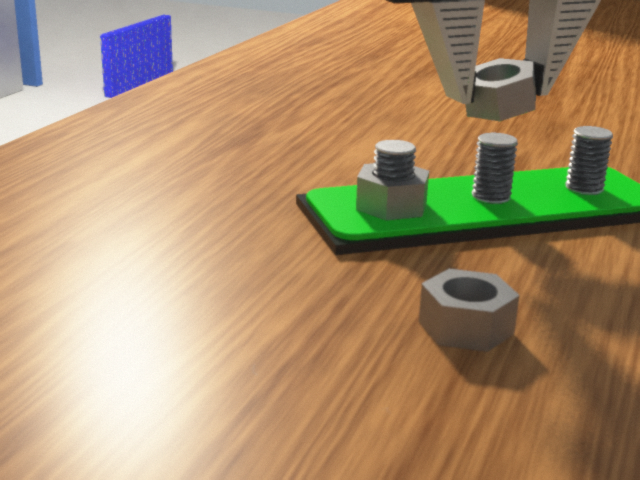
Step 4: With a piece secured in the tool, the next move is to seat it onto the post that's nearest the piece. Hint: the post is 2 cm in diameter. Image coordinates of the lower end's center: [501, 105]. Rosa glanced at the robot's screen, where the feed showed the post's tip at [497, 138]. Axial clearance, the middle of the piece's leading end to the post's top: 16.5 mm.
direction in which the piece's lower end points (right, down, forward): [0.20, 0.85, 0.49]
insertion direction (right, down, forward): [-0.03, 0.91, 0.41]
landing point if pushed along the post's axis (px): [497, 138]
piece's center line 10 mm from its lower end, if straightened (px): [503, 85]
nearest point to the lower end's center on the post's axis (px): [501, 105]
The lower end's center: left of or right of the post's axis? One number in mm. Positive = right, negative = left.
0
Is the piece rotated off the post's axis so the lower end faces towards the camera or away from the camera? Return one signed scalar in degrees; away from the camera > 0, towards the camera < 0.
+9
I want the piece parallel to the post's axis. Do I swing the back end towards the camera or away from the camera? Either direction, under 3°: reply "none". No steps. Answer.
away
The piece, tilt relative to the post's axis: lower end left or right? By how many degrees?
11° right
